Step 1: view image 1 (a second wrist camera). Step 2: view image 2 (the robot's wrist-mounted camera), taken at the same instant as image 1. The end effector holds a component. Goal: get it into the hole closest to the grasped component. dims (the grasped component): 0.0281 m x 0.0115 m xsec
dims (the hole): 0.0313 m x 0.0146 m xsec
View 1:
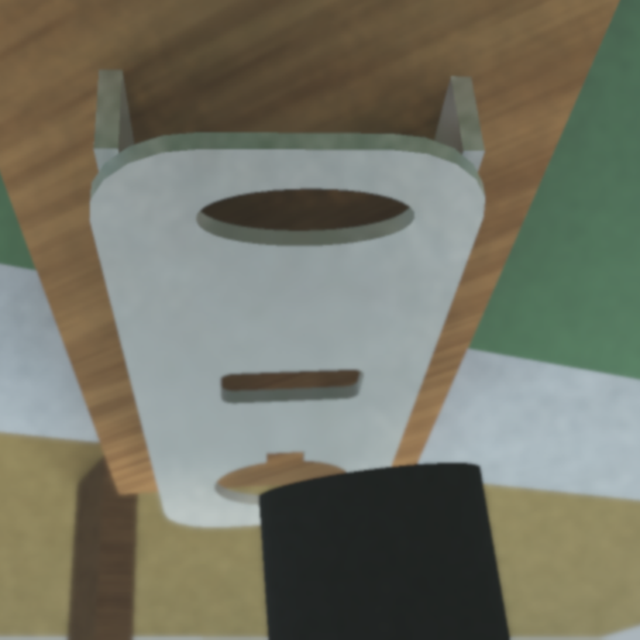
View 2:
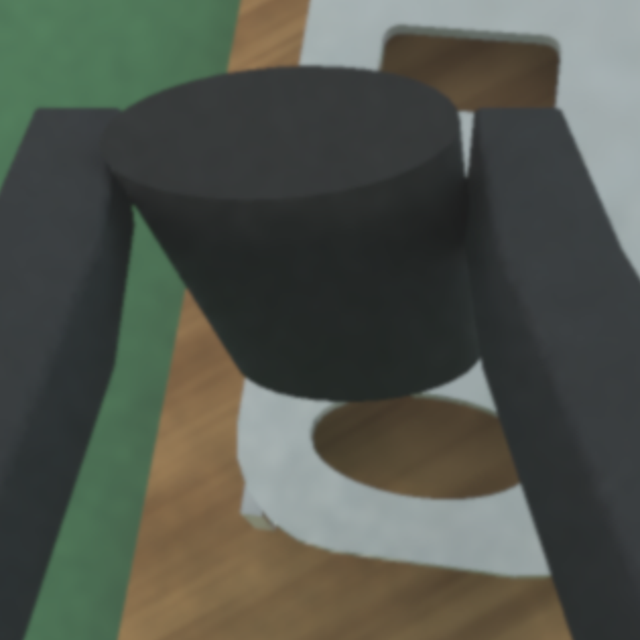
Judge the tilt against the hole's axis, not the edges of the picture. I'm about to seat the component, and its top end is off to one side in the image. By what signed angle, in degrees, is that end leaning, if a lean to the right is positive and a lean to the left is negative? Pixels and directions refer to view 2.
-1.6°
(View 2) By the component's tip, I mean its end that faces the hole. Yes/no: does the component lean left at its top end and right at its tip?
yes
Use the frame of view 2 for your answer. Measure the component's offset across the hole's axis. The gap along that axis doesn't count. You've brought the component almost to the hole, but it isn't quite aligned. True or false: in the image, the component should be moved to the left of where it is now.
False
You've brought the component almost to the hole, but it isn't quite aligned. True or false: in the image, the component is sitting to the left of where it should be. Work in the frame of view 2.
True
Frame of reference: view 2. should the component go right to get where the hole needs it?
yes
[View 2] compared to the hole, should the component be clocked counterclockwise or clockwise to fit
clockwise
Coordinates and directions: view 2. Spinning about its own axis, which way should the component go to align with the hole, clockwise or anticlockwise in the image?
It should go clockwise.
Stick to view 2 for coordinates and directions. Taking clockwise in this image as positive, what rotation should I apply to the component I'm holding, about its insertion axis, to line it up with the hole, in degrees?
+8.7°
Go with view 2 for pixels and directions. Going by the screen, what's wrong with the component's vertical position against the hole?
It's high
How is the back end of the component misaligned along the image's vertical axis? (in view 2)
Tilted up
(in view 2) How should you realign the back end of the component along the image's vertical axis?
Tilt it down
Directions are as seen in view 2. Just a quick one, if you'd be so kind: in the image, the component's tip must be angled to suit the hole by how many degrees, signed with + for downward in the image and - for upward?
-2.4°
